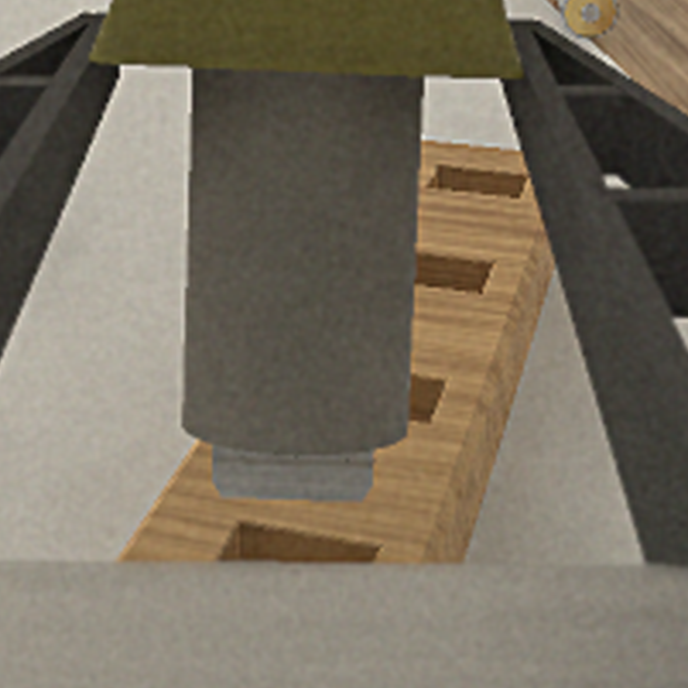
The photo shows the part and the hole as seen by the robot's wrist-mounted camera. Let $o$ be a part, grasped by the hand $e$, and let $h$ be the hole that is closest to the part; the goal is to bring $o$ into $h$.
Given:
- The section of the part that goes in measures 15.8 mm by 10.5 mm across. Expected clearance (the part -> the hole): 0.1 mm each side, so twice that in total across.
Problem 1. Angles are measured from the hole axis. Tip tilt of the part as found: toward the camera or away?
As found, the tip is tilted 12° toward the camera.

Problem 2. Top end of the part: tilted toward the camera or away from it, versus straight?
Away

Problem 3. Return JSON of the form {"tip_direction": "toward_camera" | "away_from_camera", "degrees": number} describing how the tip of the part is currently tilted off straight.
{"tip_direction": "toward_camera", "degrees": 12}

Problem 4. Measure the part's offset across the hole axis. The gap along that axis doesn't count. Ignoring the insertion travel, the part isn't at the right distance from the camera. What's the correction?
Move it farther from the camera.

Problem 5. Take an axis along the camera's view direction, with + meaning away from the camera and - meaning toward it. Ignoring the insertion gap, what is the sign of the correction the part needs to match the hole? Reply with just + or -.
+

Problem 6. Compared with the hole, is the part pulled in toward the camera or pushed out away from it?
Pulled in

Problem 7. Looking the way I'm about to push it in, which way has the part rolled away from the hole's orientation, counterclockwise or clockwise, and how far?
Counterclockwise, 15°.

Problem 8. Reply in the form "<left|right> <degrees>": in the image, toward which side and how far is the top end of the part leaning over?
right 2
